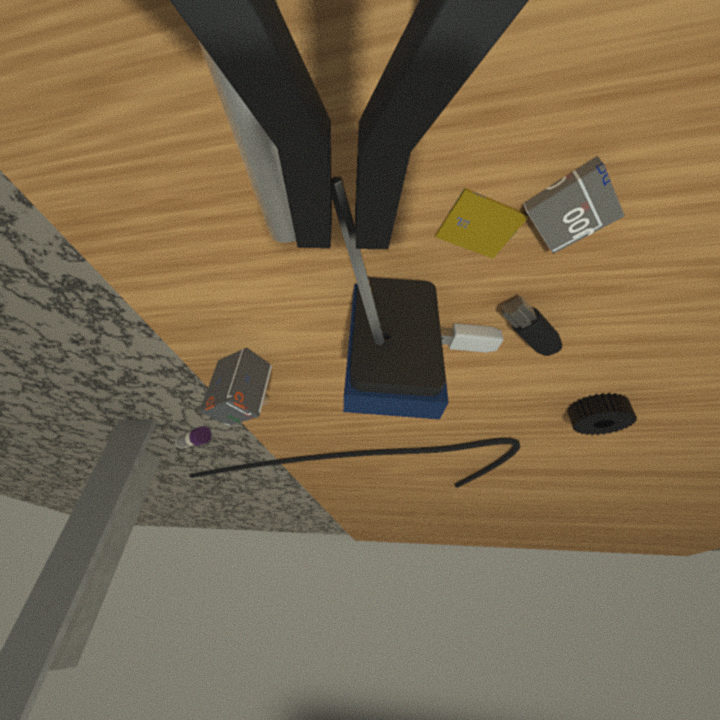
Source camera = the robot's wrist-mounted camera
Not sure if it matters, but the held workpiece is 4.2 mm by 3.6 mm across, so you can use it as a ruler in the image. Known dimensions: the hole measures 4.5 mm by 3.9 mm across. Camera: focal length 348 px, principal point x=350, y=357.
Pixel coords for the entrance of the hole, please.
x=386, y=336
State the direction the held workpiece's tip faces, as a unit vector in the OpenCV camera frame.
[0.23, 0.54, 0.81]
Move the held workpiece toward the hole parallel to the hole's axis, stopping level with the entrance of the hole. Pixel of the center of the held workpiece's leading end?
x=378, y=353
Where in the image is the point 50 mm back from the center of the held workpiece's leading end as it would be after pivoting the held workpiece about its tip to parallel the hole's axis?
x=395, y=236
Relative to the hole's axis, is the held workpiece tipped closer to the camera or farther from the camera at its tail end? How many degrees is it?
Closer, 5°
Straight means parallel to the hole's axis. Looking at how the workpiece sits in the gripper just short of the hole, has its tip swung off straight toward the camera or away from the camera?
Its tip has swung 5° away from the camera.
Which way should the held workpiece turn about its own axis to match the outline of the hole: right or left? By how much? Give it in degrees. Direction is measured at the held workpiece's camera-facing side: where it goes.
Hard to tell from this view: probably between 33° left and 1° right. A closer look or another angle would help.
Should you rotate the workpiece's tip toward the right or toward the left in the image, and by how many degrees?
Toward the left, 14°
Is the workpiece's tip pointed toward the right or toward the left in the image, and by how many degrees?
Toward the right, 14°
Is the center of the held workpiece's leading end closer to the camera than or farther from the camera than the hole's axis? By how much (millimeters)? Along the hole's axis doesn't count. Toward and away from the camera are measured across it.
Closer, 10.4 mm
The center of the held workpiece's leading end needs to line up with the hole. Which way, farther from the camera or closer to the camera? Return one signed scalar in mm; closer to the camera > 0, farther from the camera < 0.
-10.4
